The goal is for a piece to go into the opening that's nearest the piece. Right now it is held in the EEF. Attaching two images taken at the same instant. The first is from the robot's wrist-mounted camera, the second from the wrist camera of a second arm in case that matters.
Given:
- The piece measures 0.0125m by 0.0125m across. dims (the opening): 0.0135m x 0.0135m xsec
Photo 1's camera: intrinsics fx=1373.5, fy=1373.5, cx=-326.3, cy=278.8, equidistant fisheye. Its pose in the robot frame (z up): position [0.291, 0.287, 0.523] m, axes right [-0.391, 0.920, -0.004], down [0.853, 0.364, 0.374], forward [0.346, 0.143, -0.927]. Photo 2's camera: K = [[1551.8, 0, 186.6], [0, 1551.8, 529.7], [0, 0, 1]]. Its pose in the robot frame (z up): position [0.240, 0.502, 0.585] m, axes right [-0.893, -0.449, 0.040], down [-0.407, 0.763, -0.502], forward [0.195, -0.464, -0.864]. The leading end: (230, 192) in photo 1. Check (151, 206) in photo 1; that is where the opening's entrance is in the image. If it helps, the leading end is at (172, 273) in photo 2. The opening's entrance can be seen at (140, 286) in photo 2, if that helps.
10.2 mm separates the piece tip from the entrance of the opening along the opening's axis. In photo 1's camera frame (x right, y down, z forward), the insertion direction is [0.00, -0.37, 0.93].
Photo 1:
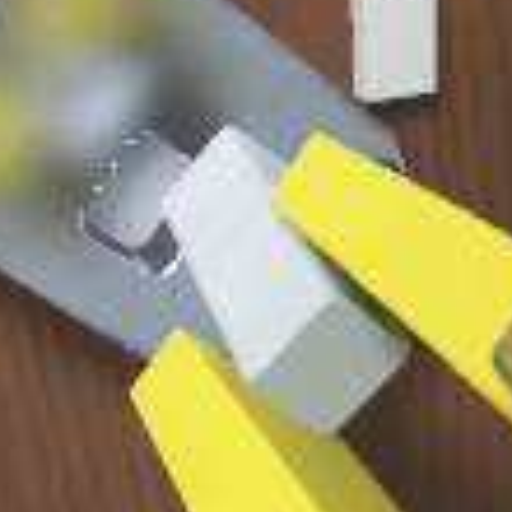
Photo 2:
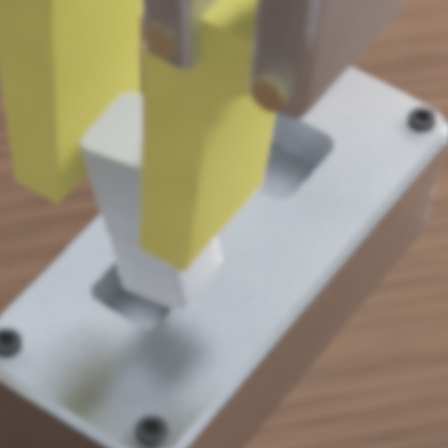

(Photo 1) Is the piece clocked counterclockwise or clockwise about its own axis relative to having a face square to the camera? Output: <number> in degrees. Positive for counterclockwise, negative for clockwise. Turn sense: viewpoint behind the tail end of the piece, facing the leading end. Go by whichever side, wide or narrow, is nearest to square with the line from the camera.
21
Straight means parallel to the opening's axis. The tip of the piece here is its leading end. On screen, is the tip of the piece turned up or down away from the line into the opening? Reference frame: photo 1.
up
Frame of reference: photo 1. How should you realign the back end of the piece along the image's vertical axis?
Tilt it up
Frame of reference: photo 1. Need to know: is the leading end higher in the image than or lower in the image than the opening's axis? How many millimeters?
Higher, 5.3 mm
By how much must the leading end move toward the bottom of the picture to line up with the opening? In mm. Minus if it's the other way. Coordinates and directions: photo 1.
5.3
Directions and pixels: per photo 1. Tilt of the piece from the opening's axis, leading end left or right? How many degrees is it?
Right, 1°
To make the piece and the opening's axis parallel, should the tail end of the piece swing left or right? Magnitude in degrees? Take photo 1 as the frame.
Right, 1°
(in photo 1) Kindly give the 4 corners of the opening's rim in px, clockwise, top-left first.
(142, 127), (228, 189), (160, 282), (73, 224)
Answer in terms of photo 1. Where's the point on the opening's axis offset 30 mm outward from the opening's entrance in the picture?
(249, 311)
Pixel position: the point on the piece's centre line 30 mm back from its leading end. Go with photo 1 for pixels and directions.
(327, 363)
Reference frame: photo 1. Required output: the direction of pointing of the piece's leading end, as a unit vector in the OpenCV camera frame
[0.03, -0.56, 0.83]
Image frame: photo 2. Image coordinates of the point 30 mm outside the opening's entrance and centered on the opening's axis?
(143, 158)
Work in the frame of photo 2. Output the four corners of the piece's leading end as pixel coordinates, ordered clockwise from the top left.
(162, 234), (225, 258), (182, 313), (118, 287)
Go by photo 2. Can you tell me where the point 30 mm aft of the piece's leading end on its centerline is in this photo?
(135, 133)
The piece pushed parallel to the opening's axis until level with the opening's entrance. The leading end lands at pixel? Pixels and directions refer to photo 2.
(170, 312)
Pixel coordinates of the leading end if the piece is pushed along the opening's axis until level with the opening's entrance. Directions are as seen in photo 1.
(198, 163)
